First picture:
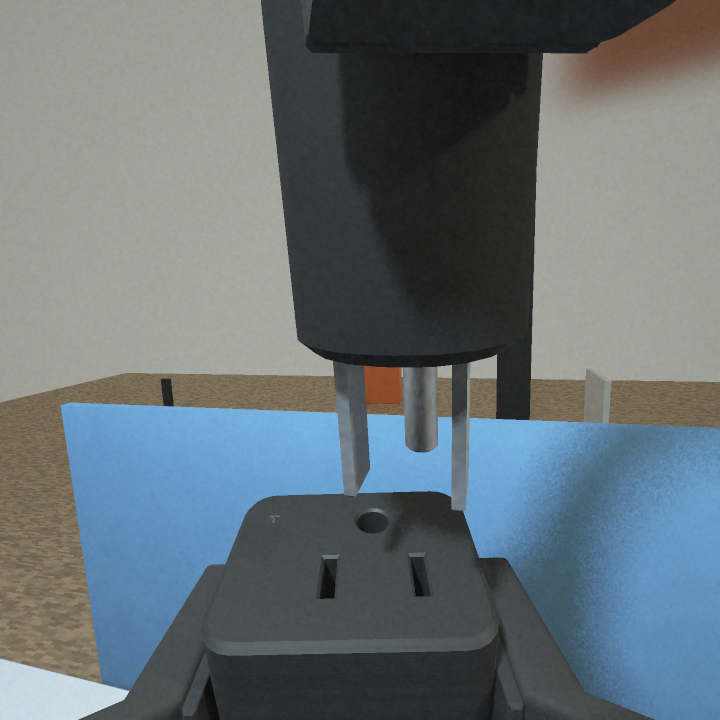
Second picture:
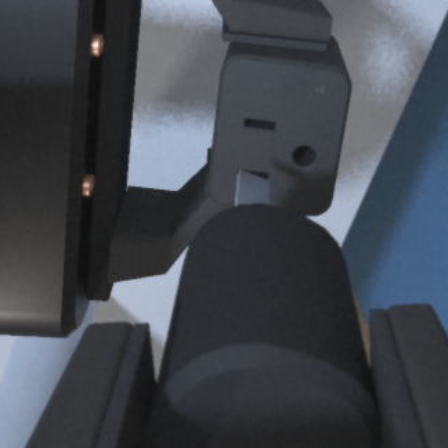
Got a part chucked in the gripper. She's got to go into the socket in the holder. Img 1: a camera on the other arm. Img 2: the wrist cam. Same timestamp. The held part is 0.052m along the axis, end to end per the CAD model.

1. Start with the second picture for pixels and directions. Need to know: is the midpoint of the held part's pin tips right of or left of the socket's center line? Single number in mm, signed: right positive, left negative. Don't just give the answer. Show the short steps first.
Tip at [263, 212], socket at [279, 153]
Gap along the axis ≈ 15.1 mm
Pushed straight in, it lands at [265, 176]
Its miss has a component of 12.3 px left
Scale that way ≈ 4.37 px/mm
Offset = 12.3 / 4.37 = 2.8 mm
=> -2.8
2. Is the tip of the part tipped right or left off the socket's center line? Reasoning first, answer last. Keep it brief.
Tip at [263, 212]
30 mm back along its center line: [264, 318]
If it were straight, that would be at [258, 321]
The difference has a component of 6.0 px right
At about 6.52 px/mm, that's 6.0 / 6.52 = 0.9 mm
Its tail end leans asin(0.9 / 30) = 2° that way, so its tip points left
=> left
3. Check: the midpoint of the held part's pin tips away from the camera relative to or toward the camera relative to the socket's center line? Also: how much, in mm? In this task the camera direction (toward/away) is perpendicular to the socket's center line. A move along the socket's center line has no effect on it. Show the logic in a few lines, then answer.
The second picture: tip at [263, 212], socket at [279, 153]
The first picture: tip at [414, 467], socket at [373, 547]
Let g be the gap along the axis, d the offset away from the second picture's camera, and s the offset to the right in the second picture
s ≈ -2.8 mm
In the second picture it looks 11.8 mm out along the axis: 0.45 g + 0.89 d + 0.02 s = 11.8
In the first picture it looks 9.6 mm out along the axis: 0.73 g + 0.06 d + 0.68 s = 9.6
Solving: g = 15.3 mm, d = 5.6 mm
=> away, 5.6 mm
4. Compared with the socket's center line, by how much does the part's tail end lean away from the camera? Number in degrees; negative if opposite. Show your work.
Tip at [263, 212]
30 mm back along its center line: [264, 318]
If it were straight, that would be at [258, 321]
The difference has a component of 3.2 px toward the camera
At about 5.56 px/mm, that's 3.2 / 5.56 = 0.6 mm
Its tail end leans asin(0.6 / 30) = 1° that way, so its tip points away from the camera
=> -1
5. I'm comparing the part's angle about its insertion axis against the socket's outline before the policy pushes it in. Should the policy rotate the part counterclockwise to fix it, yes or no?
Yes.
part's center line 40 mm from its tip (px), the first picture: [405, 135]
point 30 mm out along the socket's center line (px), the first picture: [366, 358]
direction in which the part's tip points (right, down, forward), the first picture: [0.06, 0.96, 0.29]
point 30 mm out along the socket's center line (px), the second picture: [278, 231]
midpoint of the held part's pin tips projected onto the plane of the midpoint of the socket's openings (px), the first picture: [414, 557]
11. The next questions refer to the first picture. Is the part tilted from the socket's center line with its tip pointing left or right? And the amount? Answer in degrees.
right, 1 degree
